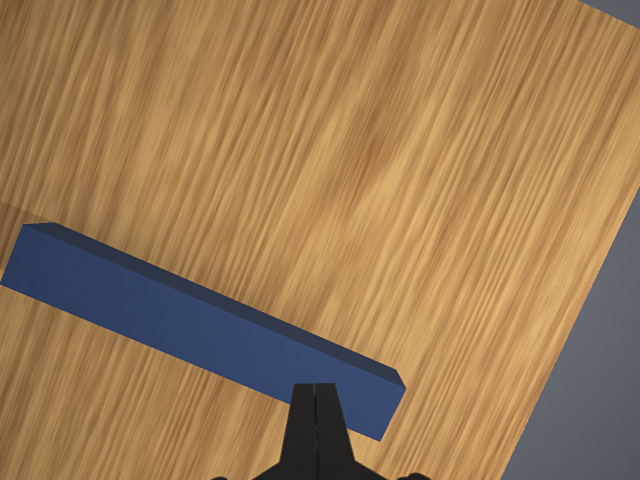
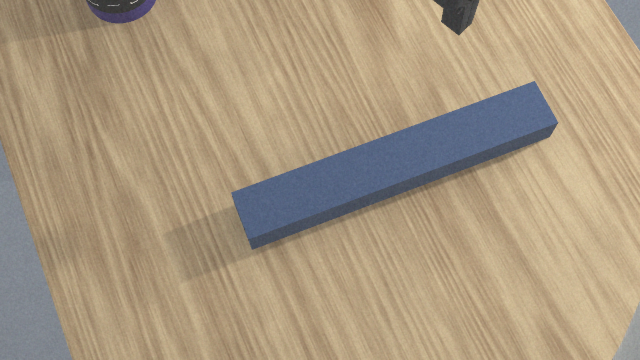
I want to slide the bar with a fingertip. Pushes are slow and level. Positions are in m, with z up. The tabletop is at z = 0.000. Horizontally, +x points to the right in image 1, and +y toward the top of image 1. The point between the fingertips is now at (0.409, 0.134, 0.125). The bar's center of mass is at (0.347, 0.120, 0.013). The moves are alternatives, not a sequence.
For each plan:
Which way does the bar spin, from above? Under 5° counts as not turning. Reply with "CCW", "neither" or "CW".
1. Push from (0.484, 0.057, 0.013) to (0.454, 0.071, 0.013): neither
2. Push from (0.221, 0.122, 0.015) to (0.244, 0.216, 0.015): CW
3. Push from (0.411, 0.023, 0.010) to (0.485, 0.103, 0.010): CCW
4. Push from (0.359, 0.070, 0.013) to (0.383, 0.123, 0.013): CCW
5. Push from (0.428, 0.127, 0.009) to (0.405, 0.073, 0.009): CW
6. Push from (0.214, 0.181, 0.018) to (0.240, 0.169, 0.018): neither
